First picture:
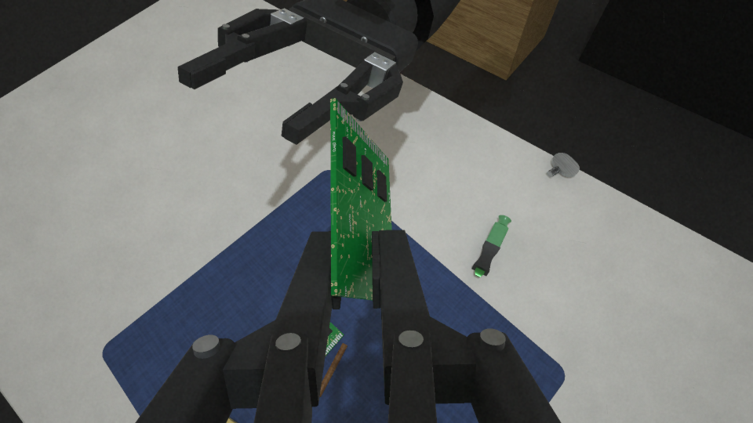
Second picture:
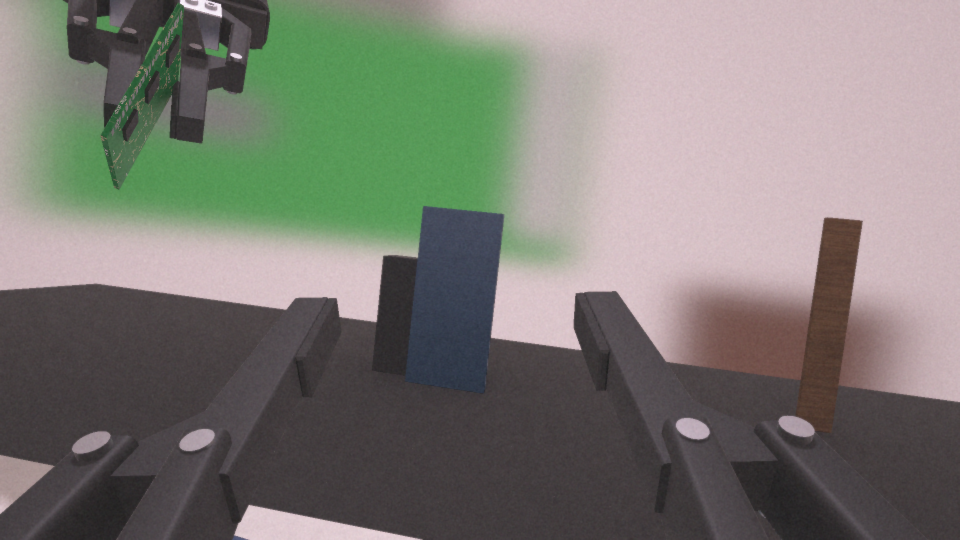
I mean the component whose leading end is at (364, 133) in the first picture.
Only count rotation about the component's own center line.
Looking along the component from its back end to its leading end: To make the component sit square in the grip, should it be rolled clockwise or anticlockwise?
clockwise
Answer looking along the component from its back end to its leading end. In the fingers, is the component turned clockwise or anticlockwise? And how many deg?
anticlockwise, 20°
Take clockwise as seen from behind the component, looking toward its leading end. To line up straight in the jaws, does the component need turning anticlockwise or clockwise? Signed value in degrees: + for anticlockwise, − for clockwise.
-20
